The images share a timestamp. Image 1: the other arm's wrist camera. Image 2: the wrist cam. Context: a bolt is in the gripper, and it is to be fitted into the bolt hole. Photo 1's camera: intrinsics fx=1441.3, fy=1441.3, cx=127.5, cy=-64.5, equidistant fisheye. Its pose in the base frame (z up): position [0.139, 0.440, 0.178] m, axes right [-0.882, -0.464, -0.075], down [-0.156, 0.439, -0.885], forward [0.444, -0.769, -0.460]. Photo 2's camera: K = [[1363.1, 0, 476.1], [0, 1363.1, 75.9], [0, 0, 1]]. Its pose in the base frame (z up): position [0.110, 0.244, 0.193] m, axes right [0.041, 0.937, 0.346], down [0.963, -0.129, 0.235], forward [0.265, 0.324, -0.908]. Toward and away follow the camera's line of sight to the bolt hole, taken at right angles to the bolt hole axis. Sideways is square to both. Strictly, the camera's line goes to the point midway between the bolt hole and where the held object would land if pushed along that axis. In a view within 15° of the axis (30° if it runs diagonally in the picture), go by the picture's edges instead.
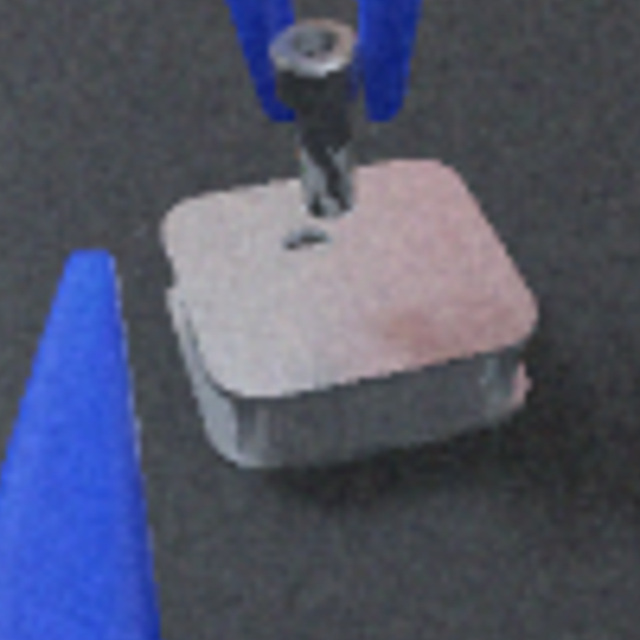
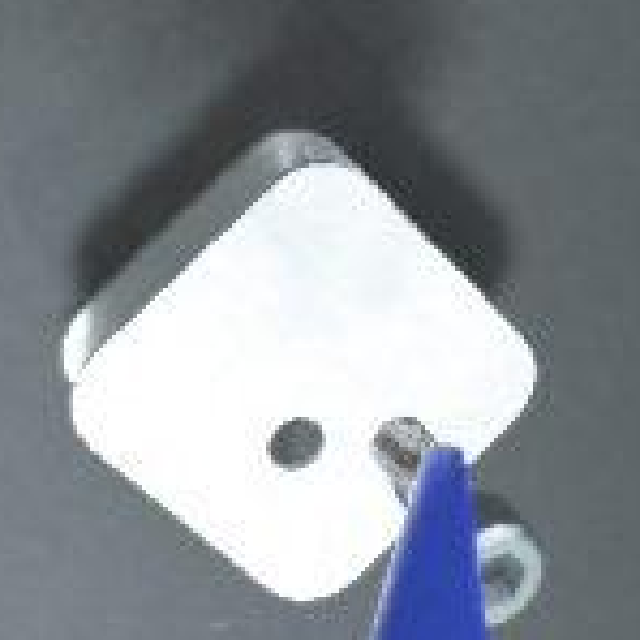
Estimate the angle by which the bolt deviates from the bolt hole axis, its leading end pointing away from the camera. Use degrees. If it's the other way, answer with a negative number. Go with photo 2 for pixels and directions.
-4

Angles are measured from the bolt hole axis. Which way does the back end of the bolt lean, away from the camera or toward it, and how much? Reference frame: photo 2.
Away from the camera, 4 degrees.

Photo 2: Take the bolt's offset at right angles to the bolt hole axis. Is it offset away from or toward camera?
Toward

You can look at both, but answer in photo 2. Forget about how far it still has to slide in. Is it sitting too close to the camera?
Yes
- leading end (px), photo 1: (330, 204)
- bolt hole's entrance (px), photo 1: (308, 243)
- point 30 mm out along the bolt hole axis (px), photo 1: (307, 88)
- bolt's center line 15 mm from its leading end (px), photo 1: (323, 124)
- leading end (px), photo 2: (397, 441)
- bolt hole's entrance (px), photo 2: (296, 444)
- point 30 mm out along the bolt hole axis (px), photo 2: (355, 569)
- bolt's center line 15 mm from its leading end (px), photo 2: (444, 507)
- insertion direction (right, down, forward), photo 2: [-0.35, -0.23, 0.91]
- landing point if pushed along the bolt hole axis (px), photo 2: (360, 381)
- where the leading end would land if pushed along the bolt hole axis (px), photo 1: (330, 291)

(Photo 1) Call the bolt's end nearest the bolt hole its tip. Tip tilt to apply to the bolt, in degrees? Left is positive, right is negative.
+4°
